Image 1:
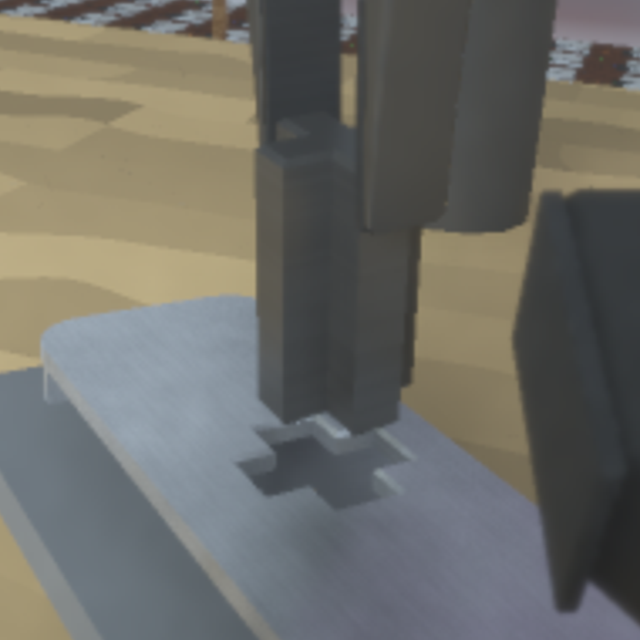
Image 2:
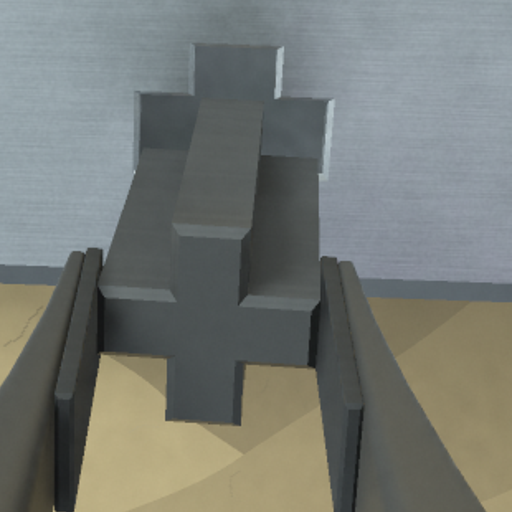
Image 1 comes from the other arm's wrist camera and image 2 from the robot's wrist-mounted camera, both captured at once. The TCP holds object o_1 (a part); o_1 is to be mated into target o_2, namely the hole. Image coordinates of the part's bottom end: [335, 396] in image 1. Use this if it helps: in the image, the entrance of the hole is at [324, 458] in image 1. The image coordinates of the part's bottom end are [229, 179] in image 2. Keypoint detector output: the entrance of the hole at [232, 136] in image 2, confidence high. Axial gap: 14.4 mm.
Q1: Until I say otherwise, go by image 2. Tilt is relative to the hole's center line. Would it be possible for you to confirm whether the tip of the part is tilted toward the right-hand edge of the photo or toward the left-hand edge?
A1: It is tilted toward the right-hand edge.

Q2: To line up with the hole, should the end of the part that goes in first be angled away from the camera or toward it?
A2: toward

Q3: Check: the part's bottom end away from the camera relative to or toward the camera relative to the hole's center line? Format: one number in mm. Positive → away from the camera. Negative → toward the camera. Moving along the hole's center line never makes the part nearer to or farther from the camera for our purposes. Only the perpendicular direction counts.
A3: 1.3

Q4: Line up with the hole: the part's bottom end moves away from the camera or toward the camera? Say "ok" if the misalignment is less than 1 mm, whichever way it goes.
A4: Toward

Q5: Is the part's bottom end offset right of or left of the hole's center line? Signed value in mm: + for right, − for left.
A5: -0.6

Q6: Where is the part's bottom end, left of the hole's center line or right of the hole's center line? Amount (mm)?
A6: Left, 0.6 mm
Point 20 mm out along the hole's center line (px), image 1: [330, 371]
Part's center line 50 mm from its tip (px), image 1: [341, 164]
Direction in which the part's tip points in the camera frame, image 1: [-0.01, 0.86, 0.50]
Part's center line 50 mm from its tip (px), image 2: [209, 313]
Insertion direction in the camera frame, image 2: [0.01, -0.41, 0.91]
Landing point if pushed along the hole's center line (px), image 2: [229, 143]
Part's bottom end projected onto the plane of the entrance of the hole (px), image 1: [331, 457]
